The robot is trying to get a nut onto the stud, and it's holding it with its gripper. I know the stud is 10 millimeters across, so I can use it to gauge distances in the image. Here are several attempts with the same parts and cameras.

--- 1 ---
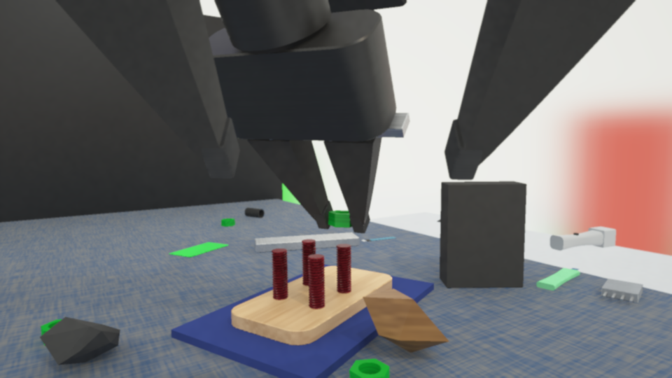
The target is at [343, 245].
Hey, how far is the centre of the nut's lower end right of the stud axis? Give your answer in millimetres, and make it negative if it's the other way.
-0.6

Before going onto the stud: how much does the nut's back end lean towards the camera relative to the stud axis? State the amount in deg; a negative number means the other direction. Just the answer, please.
0

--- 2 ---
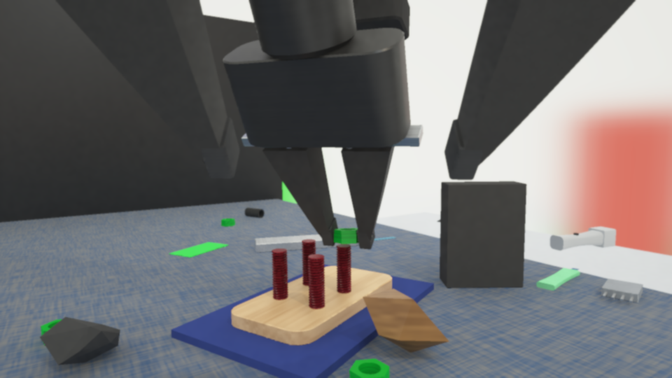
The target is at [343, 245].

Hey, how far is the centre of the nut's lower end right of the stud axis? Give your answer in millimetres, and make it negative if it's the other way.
3.0

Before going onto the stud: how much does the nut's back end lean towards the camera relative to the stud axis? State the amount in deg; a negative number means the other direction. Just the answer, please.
-6

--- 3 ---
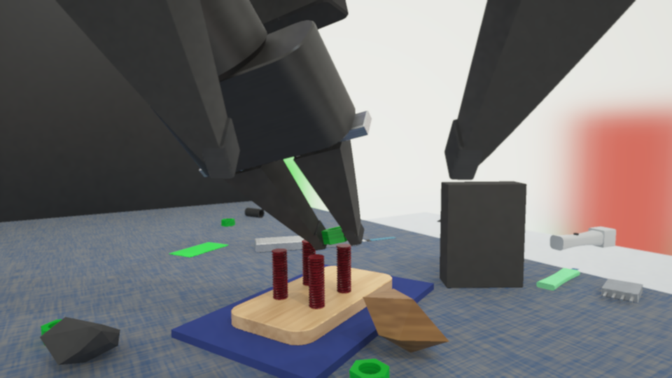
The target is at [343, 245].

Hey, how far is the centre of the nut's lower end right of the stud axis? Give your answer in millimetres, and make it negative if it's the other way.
-3.4

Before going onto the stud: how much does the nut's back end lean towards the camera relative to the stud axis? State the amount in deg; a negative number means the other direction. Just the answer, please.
-5

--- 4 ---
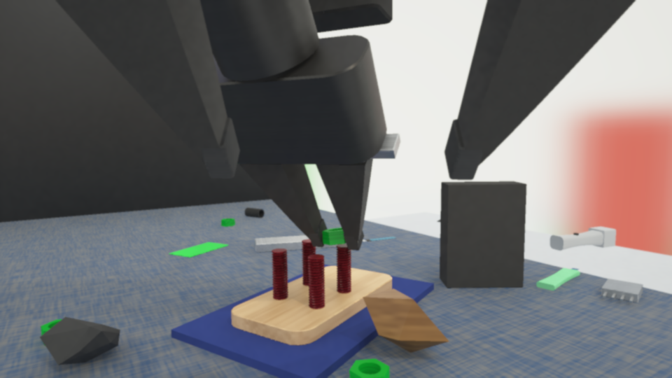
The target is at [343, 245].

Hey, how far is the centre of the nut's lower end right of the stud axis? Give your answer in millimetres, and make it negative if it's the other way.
-3.9

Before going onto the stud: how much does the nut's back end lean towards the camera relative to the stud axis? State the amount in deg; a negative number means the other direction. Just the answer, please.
-4

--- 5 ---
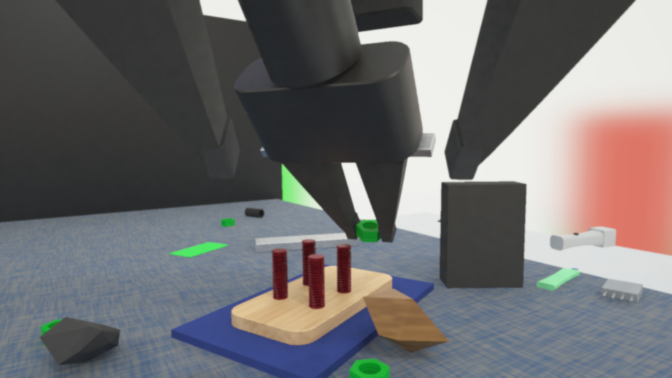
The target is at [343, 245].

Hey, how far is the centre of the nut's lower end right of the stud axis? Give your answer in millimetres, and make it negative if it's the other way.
17.2

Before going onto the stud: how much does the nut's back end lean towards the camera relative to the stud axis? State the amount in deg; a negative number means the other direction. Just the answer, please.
20

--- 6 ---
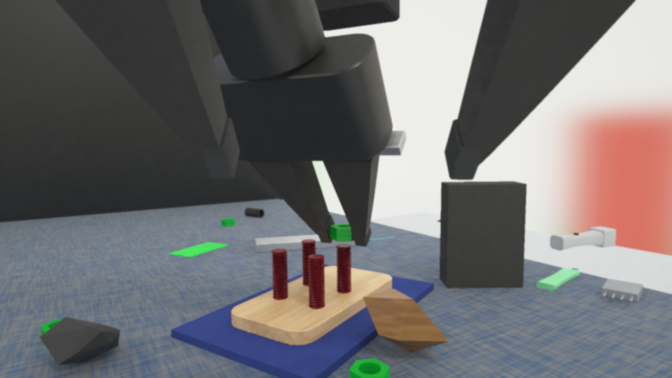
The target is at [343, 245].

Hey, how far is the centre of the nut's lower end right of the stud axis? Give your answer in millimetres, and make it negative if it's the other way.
0.6

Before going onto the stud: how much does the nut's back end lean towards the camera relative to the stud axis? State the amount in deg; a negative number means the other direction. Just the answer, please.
0

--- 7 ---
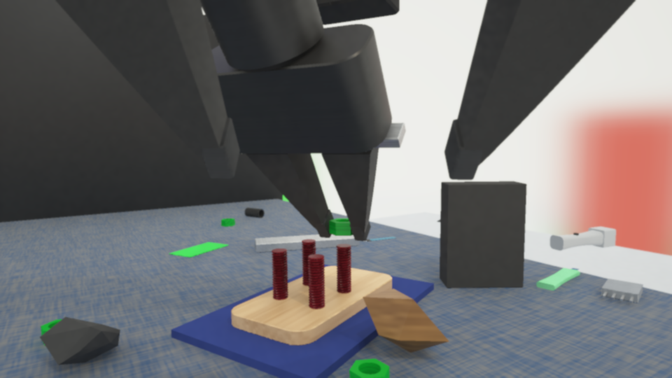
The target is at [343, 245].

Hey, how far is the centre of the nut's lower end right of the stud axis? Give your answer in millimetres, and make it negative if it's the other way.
0.0

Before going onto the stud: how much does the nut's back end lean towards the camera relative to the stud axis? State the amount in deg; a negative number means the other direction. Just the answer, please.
0

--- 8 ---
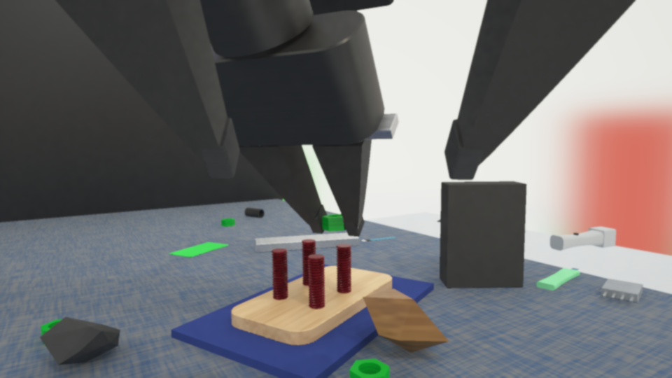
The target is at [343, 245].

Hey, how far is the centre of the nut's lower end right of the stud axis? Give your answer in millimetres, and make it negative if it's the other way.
-4.1

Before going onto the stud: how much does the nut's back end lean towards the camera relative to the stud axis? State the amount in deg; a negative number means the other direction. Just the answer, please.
-2
